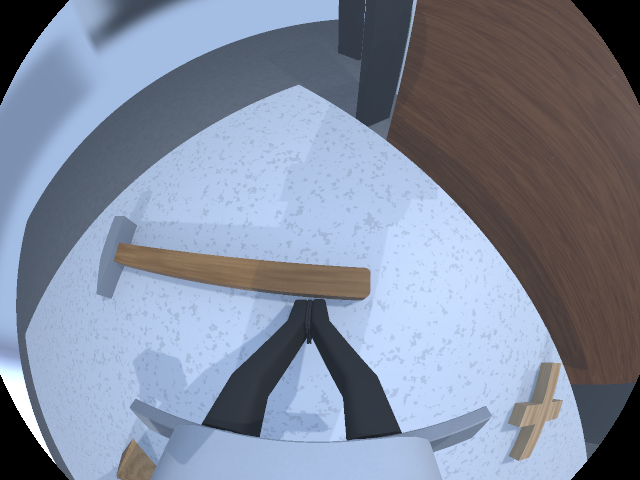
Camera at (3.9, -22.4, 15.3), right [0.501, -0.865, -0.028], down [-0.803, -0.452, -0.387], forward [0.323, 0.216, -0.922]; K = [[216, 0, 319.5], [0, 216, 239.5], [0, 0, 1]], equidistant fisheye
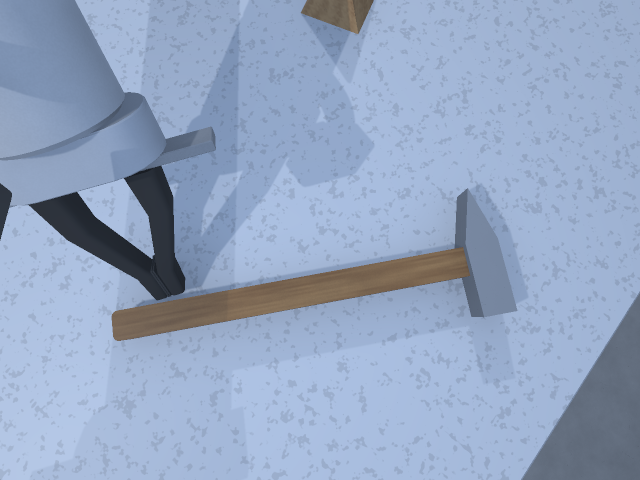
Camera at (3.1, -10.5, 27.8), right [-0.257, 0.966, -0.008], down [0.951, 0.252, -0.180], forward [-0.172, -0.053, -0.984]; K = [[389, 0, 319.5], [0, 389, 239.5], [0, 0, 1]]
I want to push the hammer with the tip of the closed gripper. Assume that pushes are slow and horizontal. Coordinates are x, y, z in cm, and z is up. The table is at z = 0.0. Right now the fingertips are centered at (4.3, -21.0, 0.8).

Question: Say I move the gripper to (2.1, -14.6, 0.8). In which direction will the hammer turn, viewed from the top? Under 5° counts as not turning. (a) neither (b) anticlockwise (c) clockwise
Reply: a
